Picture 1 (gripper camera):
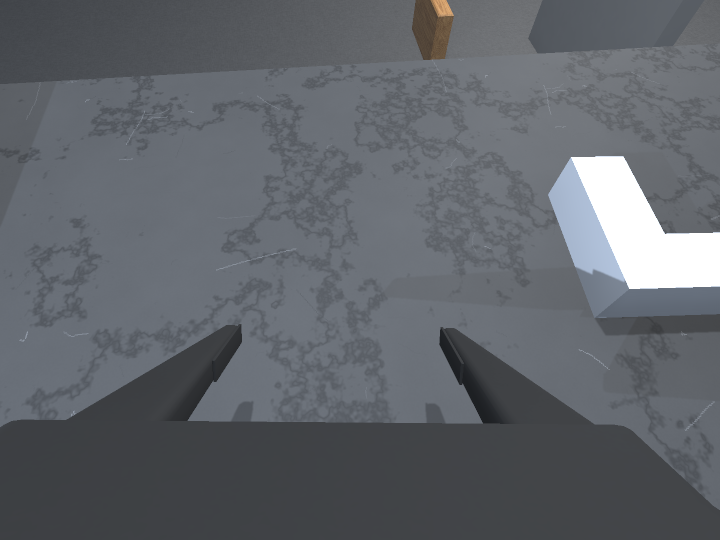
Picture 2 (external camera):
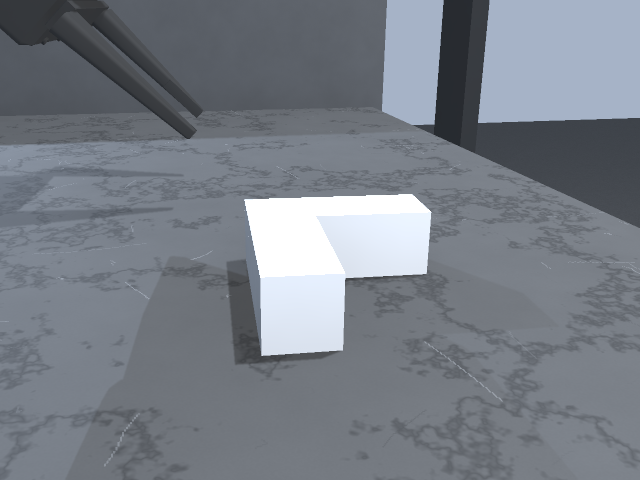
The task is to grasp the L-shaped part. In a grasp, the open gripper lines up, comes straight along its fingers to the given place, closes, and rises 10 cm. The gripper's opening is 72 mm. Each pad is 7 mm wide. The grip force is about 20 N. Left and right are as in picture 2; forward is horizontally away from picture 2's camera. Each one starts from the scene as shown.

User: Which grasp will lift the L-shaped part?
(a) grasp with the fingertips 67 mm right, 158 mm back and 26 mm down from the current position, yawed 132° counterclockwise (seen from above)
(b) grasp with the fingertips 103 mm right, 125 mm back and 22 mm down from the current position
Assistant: (b)
